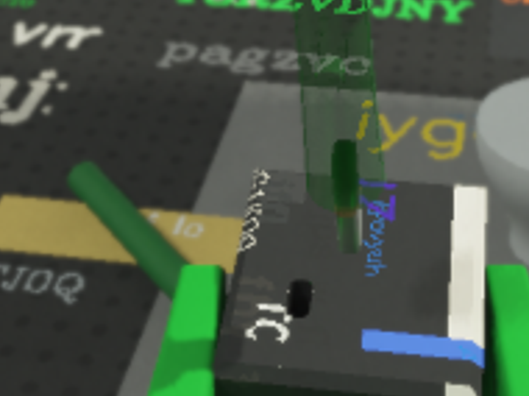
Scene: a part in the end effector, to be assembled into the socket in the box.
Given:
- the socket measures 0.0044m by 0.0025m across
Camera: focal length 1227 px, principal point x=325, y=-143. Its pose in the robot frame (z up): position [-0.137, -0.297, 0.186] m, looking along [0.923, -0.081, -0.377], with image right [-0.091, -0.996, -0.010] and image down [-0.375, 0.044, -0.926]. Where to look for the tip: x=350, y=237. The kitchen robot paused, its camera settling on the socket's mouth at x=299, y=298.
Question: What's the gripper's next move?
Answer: Tilt the part's rear end 3 degrees right and 4 degrees closer to the camera, pivoting on its tip. Turn it 2 degrees clockwise, as seen from its rear end. Move the part 5.2 mm left and 2.4 mm farther from the camera. Then push it straight in.
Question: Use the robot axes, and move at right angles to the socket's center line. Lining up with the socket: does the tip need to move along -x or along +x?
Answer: +x
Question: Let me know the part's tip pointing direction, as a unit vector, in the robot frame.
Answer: [0.15, -0.07, -0.99]
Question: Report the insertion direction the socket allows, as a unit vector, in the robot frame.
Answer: [0.22, -0.03, -0.97]
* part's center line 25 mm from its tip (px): x=333, y=31
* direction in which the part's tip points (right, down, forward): [0.07, 0.85, 0.52]
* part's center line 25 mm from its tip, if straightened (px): x=349, y=44
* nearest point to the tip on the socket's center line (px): x=295, y=218
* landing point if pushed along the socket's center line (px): x=351, y=317
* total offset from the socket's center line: 5.8 mm
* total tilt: 5 degrees
